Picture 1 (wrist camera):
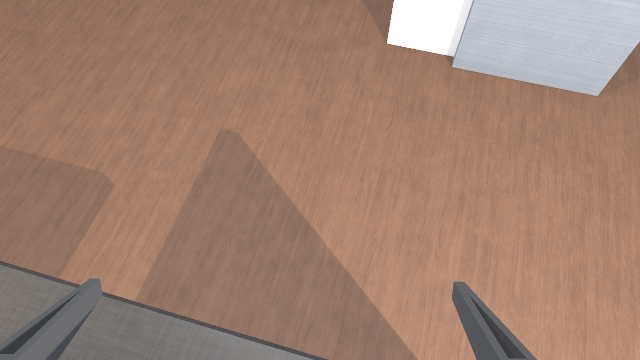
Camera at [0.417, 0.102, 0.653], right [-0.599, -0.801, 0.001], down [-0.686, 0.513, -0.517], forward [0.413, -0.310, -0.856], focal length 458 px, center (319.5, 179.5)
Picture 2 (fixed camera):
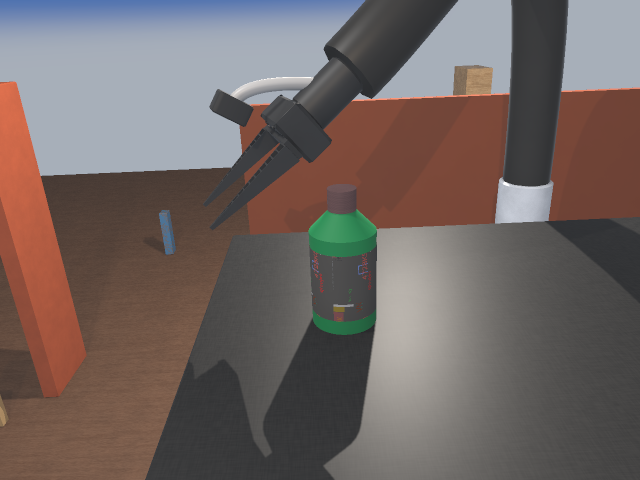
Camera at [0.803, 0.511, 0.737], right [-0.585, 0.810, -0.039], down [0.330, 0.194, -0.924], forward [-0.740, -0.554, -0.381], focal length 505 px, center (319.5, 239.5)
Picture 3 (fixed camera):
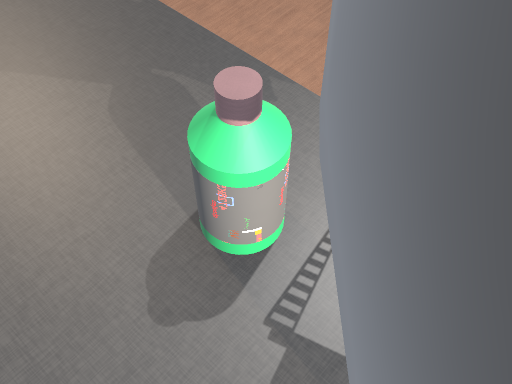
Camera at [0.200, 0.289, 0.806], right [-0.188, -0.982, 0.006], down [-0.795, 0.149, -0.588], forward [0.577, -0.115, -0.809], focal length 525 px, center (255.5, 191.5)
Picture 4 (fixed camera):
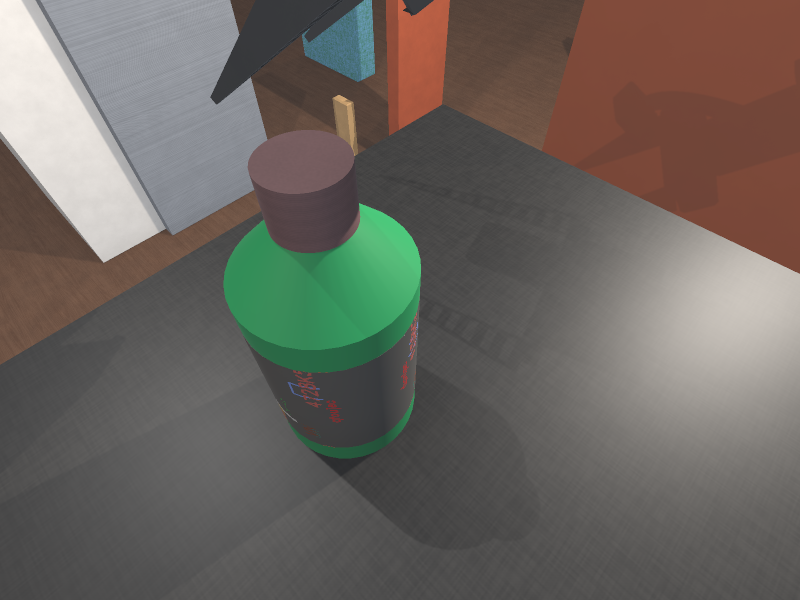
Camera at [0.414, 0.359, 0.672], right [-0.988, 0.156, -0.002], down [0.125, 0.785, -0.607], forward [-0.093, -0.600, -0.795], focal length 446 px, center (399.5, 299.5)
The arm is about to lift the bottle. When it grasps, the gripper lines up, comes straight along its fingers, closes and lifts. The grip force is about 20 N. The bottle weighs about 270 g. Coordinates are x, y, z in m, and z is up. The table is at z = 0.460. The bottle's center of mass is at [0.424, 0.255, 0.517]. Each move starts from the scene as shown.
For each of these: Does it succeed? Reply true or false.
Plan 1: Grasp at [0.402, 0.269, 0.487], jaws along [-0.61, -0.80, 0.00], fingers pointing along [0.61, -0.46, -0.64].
false
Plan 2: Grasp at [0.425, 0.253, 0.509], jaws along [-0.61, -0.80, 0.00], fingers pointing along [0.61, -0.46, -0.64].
true
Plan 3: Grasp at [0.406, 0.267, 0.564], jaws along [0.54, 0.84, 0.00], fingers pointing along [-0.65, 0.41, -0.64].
true
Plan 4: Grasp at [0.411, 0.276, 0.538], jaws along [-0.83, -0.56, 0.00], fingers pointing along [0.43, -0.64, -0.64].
false
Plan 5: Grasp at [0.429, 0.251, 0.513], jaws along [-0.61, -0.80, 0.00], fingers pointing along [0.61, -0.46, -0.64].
true
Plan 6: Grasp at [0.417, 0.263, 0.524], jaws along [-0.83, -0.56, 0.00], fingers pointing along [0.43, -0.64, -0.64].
true
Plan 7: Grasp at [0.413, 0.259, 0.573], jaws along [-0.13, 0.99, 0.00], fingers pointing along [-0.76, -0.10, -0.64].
true
